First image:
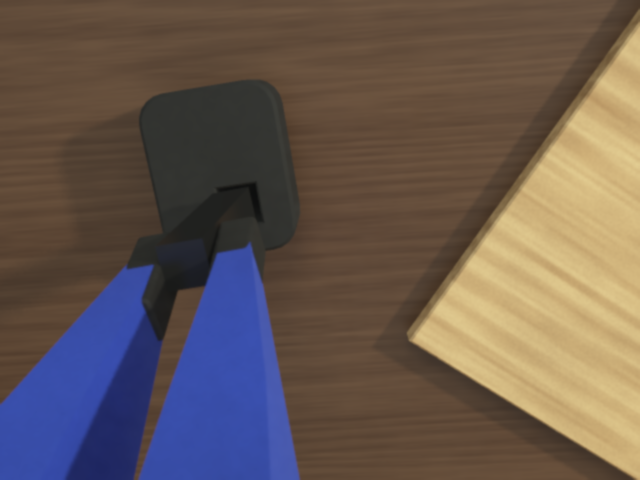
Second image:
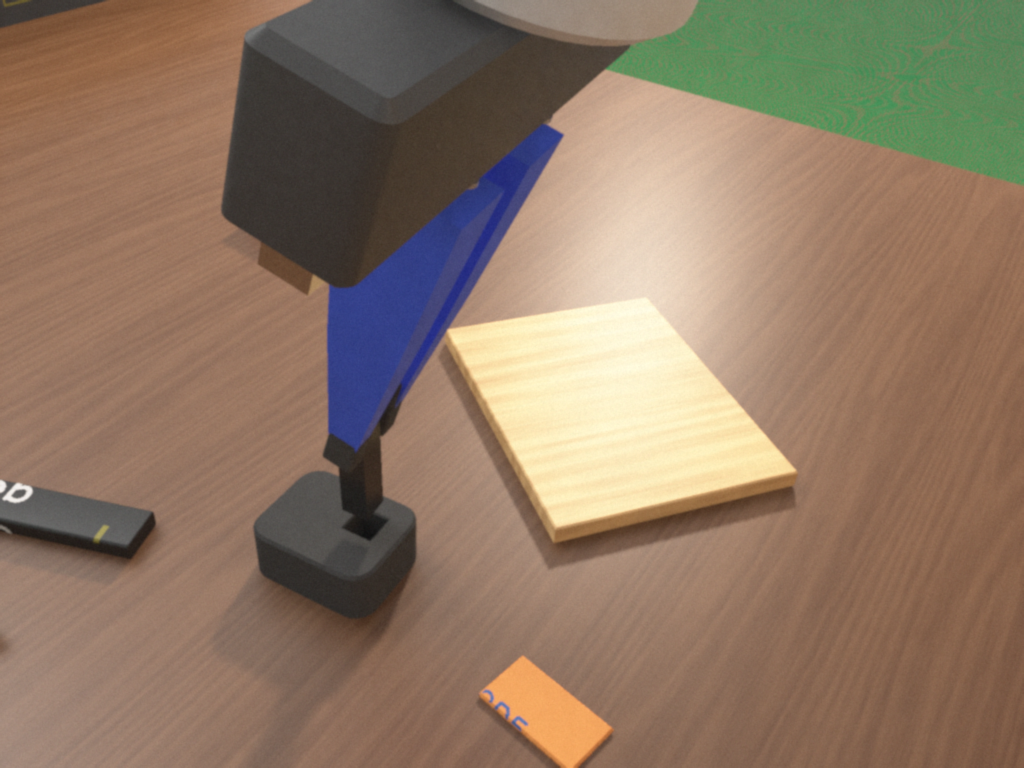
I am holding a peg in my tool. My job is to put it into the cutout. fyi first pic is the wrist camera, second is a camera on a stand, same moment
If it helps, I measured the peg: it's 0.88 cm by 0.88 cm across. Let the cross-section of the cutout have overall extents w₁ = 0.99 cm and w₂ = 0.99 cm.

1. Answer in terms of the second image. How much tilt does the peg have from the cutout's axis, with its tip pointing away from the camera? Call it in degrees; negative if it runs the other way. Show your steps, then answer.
Tip at [362, 505]
10 mm back along its center line: [361, 483]
If it were straight, that would be at [361, 480]
The difference has a component of 2.0 px towards the camera
At about 2.38 px/mm, that's 2.0 / 2.38 = 0.8 mm
Its tail end leans asin(0.8 / 10) = 5° that way, so its tip points away from the camera
Answer: 5
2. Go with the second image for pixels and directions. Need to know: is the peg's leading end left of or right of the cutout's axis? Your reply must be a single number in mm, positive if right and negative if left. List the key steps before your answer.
Tip at [362, 505], cutout at [365, 523]
Gap along the axis ≈ 7.2 mm
Pushed straight in, it lands at [363, 522]
Its miss has a component of 2.1 px left
Scale that way ≈ 3.36 px/mm
Offset = 2.1 / 3.36 = 0.6 mm
Answer: -0.6
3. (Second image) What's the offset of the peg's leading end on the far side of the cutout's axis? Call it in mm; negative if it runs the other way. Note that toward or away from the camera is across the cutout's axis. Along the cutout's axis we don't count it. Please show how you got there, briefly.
The second image: tip at [362, 505], cutout at [365, 523]
The first image: tip at [234, 208], cutout at [239, 205]
Let g be the gap along the axis, d the offset away from the second image's camera, and s the offset to the right in the second image
s ≈ -0.6 mm
In the second image it looks 5.4 mm out along the axis: 0.7 g + 0.72 d = 5.4
In the first image it looks 1.1 mm out along the axis: 0.24 g - 0.96 d + 0.12 s = 1.1
Solving: g = 7.1 mm, d = 0.6 mm
Answer: 0.6
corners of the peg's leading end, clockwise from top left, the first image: [212, 193], [248, 186], [256, 222], [221, 228]
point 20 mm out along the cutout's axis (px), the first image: [226, 223]
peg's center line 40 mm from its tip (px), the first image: [186, 263]
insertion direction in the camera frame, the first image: [0.02, -0.24, 0.97]
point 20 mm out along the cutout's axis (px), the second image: [363, 474]
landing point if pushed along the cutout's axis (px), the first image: [238, 202]
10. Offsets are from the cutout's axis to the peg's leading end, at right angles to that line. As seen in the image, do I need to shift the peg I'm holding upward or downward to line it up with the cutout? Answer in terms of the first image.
downward
